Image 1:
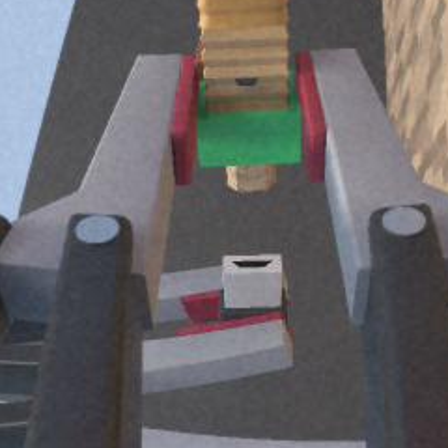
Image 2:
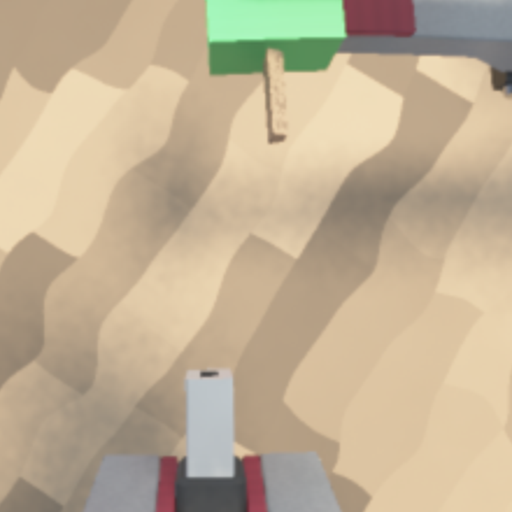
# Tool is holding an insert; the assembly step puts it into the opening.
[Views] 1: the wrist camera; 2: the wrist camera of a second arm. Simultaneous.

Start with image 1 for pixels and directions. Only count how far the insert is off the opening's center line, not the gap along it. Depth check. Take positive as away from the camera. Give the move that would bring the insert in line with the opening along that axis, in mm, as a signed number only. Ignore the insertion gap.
+9.6
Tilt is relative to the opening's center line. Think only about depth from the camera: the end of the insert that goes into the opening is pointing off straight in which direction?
Toward the camera
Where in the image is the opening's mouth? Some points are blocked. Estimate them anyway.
[252, 264]
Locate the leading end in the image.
[251, 187]
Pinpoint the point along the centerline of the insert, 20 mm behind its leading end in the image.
[247, 94]
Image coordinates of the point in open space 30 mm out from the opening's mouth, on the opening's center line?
[250, 158]
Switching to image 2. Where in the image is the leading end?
[278, 138]
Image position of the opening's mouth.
[209, 373]
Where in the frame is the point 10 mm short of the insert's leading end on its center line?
[273, 64]
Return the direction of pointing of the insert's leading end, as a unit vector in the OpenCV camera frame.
[0.05, 1.00, -0.01]
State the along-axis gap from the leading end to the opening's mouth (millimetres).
29.9
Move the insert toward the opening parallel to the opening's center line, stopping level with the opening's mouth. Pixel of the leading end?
[284, 372]
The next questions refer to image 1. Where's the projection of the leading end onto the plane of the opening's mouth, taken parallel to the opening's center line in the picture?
[253, 294]
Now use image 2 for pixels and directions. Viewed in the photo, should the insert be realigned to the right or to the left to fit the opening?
Left
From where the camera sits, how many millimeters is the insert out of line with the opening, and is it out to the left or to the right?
9.6 mm, to the right
